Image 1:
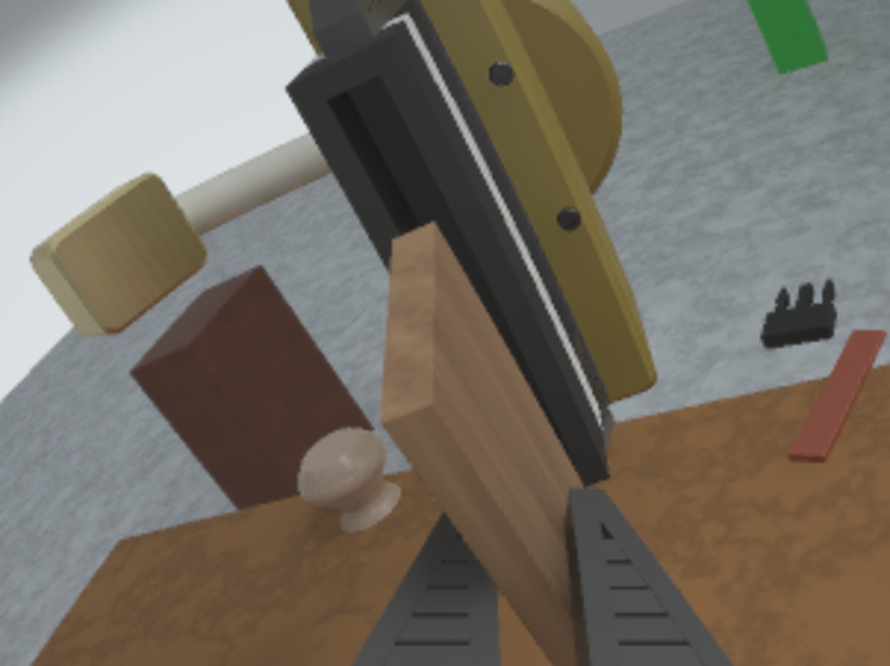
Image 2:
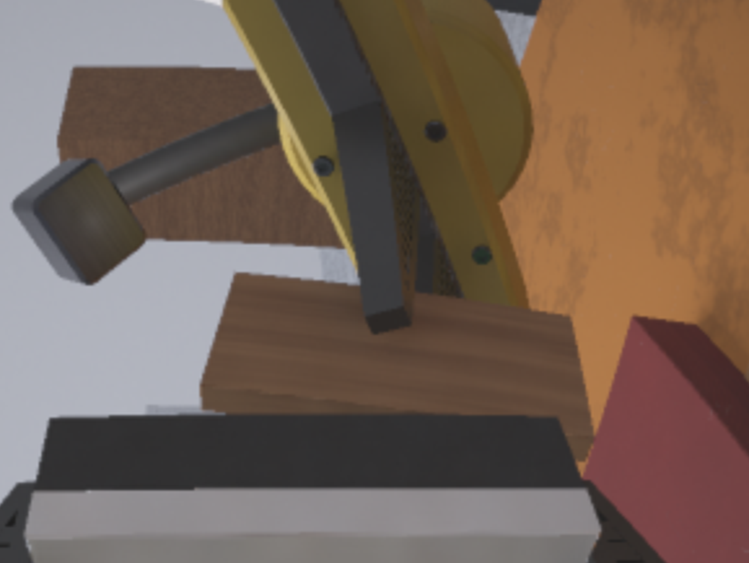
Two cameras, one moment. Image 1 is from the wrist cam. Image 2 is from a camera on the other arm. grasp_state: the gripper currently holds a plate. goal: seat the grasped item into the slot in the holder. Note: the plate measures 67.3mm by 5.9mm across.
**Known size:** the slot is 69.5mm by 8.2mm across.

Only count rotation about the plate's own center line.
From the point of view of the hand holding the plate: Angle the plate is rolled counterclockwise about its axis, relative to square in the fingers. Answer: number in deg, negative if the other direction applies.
26.5
